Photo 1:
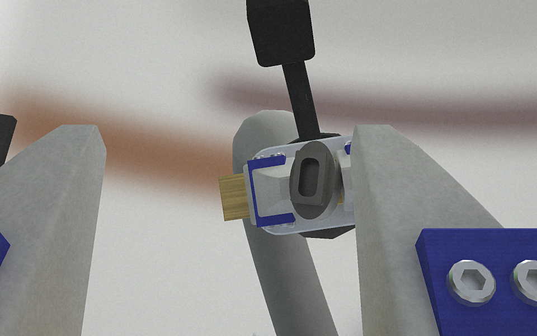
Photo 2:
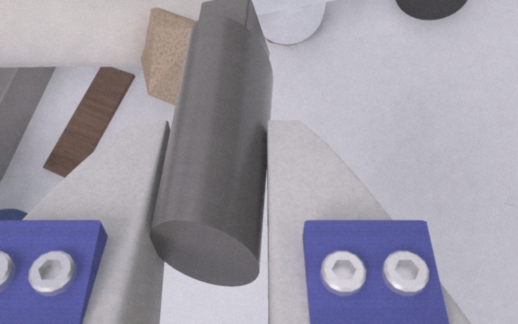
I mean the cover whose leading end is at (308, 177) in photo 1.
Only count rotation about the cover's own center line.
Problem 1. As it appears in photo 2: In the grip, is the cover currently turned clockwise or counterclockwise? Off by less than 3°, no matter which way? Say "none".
Counterclockwise
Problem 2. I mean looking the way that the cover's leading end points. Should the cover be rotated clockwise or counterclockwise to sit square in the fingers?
Clockwise
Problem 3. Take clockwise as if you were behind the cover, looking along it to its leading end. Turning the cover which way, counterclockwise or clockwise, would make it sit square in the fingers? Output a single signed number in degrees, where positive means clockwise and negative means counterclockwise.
+15
